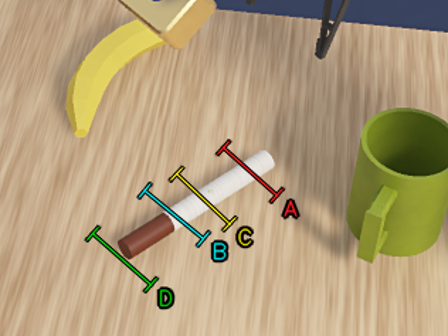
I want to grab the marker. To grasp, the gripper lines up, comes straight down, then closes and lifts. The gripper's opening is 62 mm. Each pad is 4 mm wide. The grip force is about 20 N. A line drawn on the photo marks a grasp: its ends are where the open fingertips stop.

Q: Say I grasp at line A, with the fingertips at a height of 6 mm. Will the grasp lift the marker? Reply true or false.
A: true
